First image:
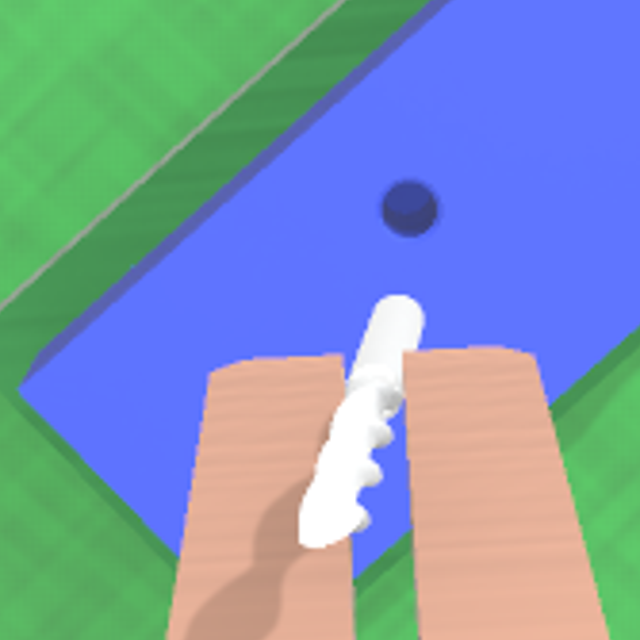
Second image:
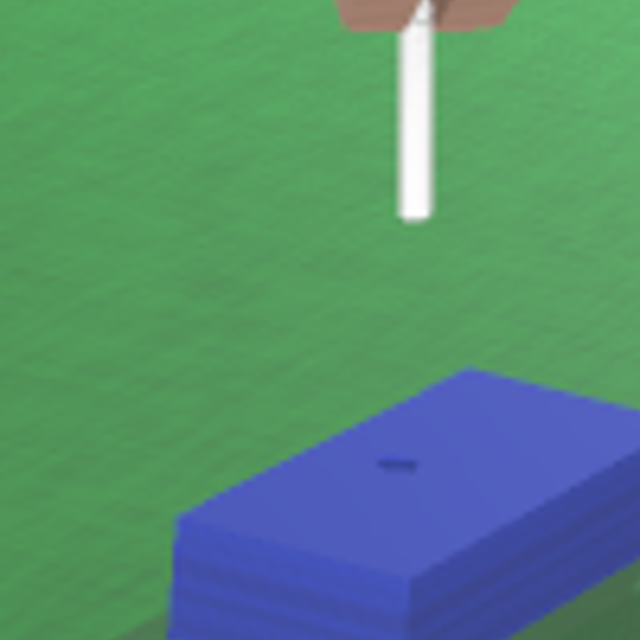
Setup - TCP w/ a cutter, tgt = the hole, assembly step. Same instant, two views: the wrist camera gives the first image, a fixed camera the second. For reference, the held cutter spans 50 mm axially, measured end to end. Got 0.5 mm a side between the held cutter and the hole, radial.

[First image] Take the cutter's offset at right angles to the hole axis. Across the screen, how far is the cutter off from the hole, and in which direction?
1.4 mm to the left
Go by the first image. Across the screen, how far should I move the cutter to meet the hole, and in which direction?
1.4 mm to the right
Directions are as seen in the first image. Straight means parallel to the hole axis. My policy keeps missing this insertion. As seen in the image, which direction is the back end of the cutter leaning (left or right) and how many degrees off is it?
Left, 5 degrees
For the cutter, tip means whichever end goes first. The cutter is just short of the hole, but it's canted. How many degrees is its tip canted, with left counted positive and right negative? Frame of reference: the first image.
-5°
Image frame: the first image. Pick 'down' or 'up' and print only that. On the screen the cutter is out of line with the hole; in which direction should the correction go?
up
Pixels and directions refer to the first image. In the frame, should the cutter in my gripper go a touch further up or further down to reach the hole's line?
up
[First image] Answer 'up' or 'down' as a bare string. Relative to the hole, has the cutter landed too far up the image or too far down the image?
down
